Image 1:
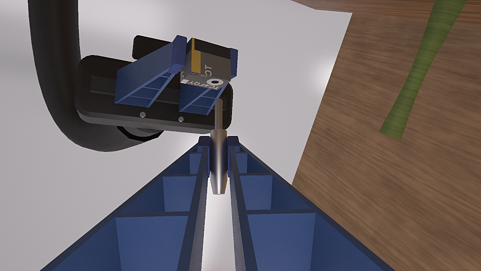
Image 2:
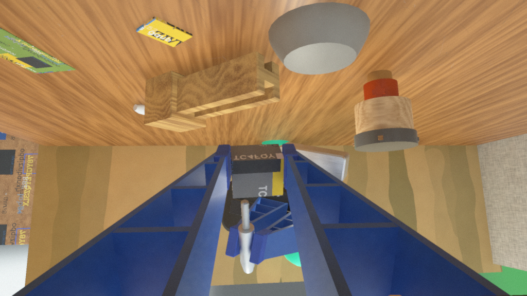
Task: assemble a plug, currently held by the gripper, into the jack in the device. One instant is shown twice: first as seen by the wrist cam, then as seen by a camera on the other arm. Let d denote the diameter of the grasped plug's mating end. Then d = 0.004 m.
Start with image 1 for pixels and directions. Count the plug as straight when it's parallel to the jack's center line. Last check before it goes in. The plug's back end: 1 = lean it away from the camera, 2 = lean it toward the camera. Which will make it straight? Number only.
1
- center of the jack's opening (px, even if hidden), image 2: (246, 185)
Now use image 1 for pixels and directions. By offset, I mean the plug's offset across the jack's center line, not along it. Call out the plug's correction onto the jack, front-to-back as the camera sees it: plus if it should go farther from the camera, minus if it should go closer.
+2 mm
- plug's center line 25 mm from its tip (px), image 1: (218, 144)
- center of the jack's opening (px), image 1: (215, 82)
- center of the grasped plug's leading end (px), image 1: (218, 99)
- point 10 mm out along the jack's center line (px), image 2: (246, 202)
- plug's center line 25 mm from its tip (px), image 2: (246, 237)
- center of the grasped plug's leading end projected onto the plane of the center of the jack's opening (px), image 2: (244, 183)
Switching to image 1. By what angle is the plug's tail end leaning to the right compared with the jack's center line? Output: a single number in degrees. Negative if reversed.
0
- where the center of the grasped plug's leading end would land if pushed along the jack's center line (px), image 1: (218, 80)
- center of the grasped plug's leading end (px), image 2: (244, 201)
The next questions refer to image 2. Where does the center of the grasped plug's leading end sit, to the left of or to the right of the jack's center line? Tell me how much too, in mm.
left, 1 mm
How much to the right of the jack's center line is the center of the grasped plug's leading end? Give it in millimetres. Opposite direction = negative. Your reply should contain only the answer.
-1
